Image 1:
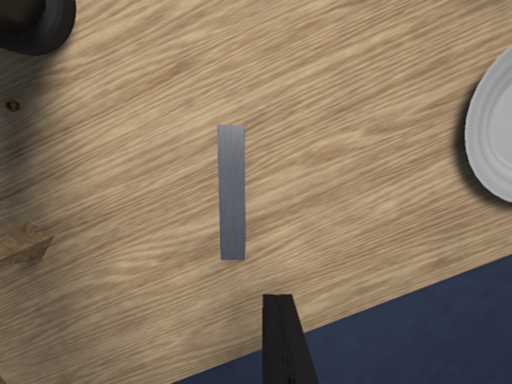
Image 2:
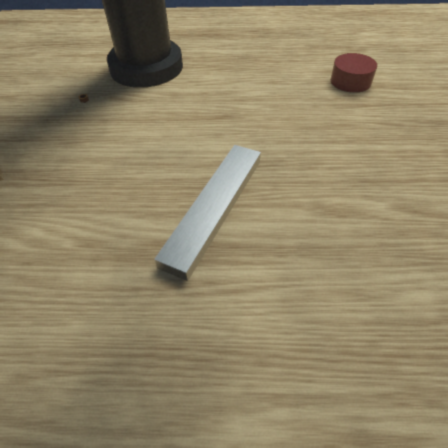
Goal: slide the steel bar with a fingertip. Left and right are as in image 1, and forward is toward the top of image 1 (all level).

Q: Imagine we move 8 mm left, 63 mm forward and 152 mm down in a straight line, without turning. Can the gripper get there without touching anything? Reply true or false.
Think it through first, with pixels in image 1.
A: Path of the gripper's tip: (277, 306) to (254, 136)
Height above the table: 179 mm to 26 mm
Nothing is in the way.
Answer: true
